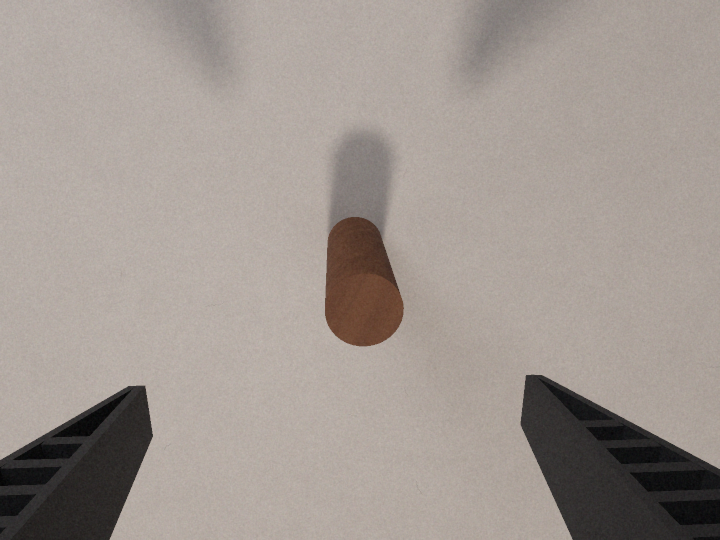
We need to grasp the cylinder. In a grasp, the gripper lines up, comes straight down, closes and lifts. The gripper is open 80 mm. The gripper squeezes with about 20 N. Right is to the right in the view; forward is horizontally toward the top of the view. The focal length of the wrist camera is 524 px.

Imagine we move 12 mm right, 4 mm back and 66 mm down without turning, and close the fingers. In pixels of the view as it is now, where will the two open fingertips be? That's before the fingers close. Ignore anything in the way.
[252, 305] and [490, 300]

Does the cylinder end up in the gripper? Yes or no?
Yes

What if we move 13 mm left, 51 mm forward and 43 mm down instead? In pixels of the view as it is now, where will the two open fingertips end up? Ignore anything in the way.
[127, 142] and [436, 140]

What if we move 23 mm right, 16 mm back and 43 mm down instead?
[282, 372] and [544, 365]

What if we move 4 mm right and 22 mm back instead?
[177, 494] and [528, 481]
